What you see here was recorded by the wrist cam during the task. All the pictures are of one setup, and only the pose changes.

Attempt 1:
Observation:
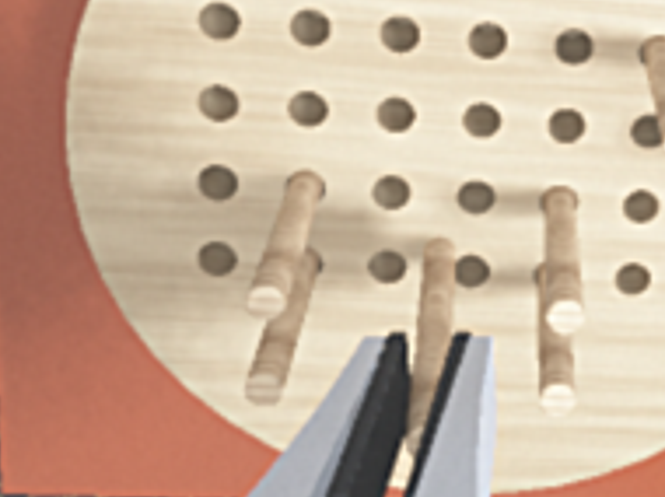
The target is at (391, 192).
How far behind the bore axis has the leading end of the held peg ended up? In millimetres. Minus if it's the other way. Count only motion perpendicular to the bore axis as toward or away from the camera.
8
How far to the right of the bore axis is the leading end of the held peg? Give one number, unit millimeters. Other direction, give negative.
8
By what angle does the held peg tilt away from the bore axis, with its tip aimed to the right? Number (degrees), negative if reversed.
-1
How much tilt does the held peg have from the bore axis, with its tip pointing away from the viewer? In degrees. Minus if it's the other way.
-1

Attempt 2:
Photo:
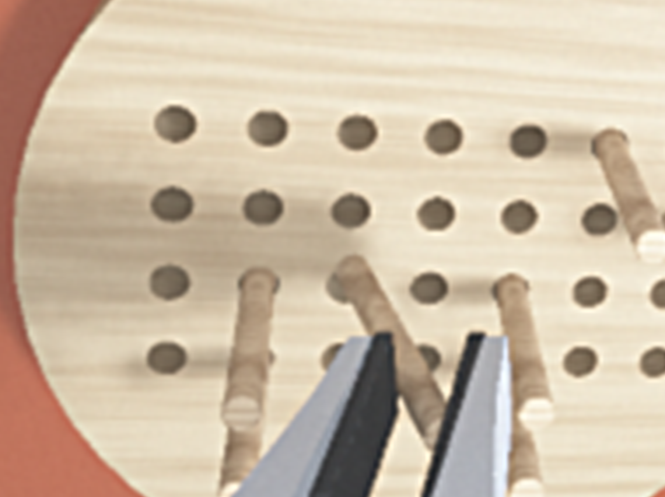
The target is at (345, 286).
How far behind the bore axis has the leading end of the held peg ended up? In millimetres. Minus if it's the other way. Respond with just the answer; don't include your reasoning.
-3
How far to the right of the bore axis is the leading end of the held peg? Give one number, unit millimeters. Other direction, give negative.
1
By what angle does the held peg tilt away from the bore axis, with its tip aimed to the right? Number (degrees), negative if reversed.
-13
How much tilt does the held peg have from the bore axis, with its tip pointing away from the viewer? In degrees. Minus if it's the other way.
1

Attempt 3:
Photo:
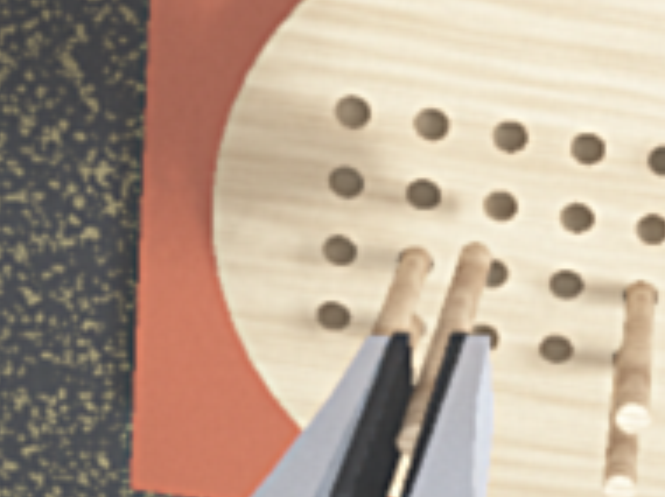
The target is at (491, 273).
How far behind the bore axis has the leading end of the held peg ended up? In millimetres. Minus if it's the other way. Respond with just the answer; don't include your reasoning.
-10
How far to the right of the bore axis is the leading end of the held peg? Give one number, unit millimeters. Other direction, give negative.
-3
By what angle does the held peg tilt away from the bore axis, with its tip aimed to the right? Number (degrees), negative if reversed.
0
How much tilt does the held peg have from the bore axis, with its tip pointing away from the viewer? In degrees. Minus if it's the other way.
1

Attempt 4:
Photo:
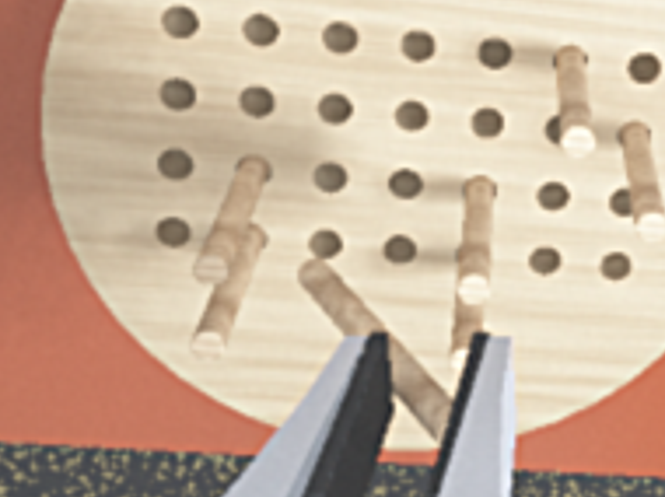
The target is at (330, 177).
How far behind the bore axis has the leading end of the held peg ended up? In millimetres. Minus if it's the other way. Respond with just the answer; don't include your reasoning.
1
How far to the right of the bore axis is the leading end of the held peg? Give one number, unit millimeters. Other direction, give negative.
1
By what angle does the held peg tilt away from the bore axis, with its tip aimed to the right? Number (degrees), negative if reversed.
-27

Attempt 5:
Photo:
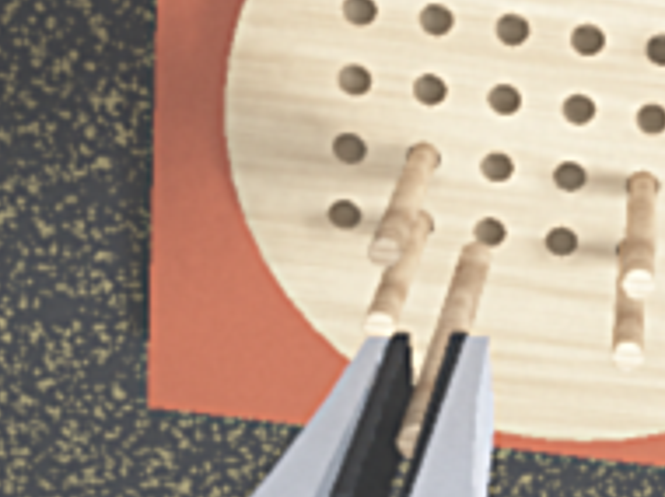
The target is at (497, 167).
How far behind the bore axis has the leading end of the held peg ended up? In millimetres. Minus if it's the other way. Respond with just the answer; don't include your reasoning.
2
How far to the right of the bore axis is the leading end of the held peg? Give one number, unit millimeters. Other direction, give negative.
1
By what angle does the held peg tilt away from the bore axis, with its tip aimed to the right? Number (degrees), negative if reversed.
1

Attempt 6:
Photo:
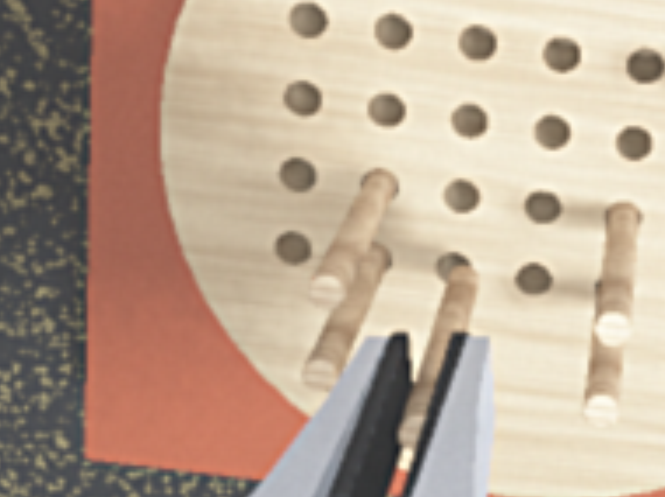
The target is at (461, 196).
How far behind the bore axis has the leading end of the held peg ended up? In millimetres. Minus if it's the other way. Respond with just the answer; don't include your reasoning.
10
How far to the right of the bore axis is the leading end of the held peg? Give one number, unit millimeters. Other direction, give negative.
4
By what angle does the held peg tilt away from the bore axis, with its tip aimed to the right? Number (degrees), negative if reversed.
0
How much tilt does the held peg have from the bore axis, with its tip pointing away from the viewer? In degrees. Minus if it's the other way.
5

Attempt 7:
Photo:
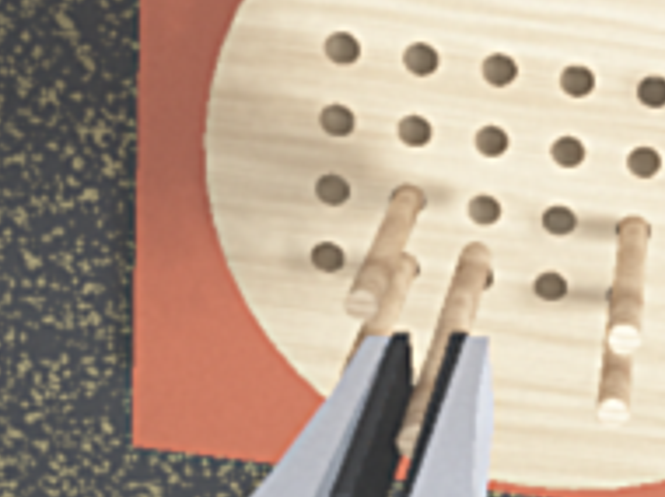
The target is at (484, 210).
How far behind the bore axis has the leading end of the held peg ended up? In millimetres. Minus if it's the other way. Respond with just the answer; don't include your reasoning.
-2
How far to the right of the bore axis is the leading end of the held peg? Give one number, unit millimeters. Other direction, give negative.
1
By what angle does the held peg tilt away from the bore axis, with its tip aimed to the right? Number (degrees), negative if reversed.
0
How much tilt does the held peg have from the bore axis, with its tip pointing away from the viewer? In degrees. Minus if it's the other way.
0
